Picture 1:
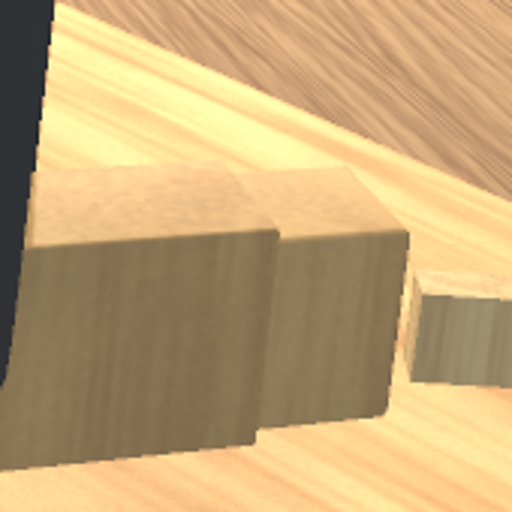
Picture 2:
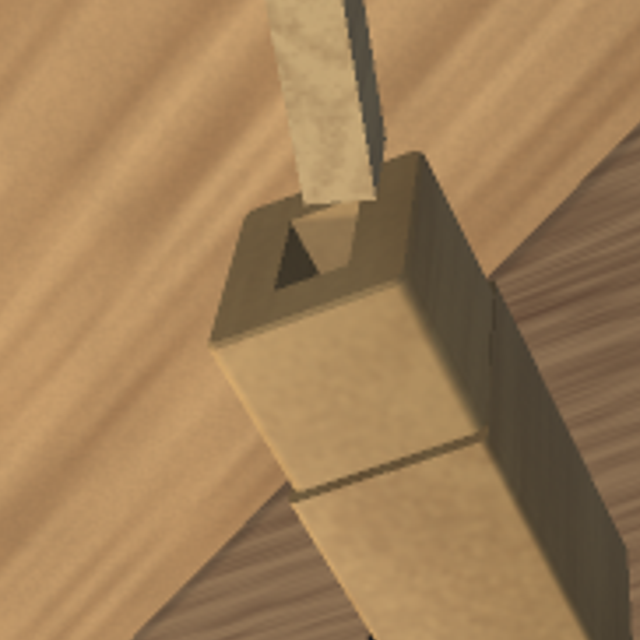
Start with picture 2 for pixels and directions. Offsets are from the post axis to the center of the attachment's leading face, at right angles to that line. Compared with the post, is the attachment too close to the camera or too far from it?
Too close
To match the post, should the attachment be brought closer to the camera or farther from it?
Farther
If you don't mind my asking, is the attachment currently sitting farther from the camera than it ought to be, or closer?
closer
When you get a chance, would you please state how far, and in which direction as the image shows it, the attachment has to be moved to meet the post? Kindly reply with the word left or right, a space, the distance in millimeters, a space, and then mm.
right 2 mm
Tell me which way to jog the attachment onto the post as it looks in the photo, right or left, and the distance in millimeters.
Right, 2 millimeters
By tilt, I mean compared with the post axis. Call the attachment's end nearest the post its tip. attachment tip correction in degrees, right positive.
17
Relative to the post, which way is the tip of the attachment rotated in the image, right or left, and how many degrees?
Left, 17 degrees
